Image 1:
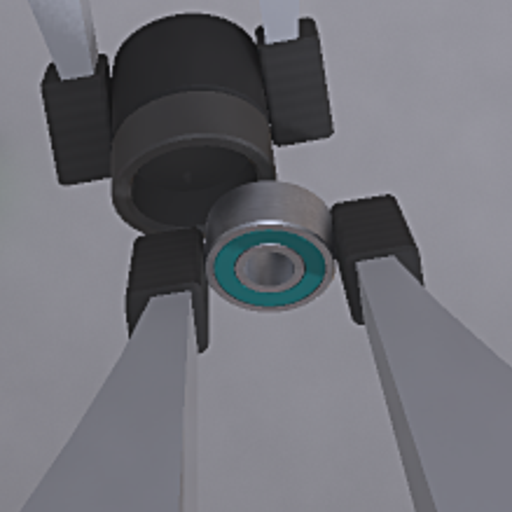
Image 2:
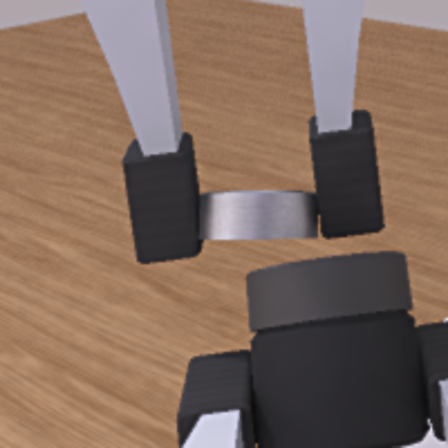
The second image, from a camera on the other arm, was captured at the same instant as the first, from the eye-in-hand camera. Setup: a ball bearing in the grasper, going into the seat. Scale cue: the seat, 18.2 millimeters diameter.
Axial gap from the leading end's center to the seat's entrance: 0.0051 m
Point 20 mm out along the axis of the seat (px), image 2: [311, 127]
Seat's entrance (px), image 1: [195, 191]

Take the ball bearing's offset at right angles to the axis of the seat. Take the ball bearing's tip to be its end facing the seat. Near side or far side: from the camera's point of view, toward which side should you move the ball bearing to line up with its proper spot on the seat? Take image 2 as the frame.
Near side

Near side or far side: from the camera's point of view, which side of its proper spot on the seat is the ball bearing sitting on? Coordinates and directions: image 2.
Far side

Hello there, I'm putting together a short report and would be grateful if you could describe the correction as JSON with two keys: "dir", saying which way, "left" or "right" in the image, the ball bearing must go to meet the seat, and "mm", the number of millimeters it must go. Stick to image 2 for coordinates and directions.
{"dir": "right", "mm": 9.7}

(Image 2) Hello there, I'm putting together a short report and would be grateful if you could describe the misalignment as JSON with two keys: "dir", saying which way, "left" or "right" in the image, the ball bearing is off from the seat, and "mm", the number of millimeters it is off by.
{"dir": "left", "mm": 9.7}
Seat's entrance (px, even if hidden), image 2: [326, 263]

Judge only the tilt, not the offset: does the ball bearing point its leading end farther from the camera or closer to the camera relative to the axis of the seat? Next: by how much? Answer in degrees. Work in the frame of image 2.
Farther, 6°
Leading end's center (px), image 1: [269, 226]
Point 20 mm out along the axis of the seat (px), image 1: [204, 331]
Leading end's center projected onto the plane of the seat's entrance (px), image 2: [261, 274]
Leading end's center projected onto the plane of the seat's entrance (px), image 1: [265, 194]
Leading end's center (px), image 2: [258, 238]
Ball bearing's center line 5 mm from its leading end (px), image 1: [269, 258]
